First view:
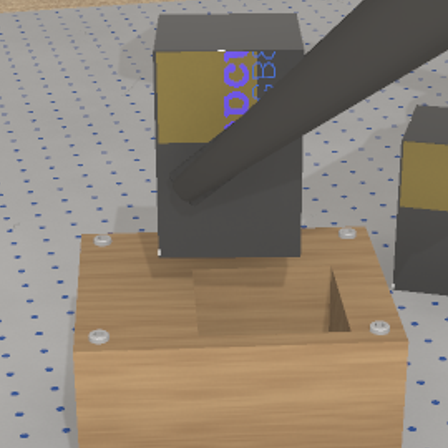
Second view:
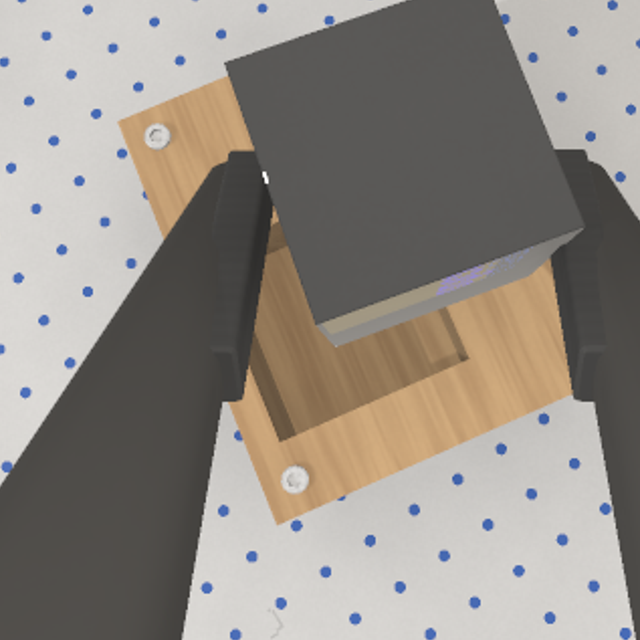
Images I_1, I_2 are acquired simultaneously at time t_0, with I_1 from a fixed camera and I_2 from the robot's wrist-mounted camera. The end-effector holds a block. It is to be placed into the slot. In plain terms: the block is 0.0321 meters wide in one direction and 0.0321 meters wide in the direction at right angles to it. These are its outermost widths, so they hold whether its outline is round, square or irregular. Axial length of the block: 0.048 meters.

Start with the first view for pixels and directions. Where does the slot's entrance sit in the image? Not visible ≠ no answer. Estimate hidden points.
(268, 299)
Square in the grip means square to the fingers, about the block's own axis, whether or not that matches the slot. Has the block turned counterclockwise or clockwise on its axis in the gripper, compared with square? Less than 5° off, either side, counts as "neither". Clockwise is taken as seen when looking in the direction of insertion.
counterclockwise
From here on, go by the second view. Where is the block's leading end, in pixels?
(397, 216)
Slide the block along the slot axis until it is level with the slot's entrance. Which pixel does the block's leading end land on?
(398, 226)
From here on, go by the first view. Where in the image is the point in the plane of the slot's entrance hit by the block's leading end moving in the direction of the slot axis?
(229, 272)
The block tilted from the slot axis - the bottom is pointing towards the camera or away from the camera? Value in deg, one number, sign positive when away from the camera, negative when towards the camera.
-1
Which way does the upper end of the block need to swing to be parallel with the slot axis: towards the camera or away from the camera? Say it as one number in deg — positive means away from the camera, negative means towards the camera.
-1
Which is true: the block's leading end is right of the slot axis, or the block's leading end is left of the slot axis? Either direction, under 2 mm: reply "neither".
left
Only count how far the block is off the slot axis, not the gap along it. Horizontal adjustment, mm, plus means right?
9.2 mm
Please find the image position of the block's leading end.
(229, 230)
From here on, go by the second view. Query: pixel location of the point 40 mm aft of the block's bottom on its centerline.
(401, 158)
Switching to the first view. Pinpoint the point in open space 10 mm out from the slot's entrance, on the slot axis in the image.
(268, 260)
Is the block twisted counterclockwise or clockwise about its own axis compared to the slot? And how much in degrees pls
clockwise, 3°
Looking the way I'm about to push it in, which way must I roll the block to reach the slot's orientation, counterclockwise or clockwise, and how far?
Counterclockwise, 3°.
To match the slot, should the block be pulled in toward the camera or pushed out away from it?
Pulled in
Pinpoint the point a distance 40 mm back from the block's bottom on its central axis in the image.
(228, 65)
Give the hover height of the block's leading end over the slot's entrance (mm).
11.0 mm
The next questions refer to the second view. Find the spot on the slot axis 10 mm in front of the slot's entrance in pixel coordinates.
(330, 300)
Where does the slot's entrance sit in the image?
(335, 305)
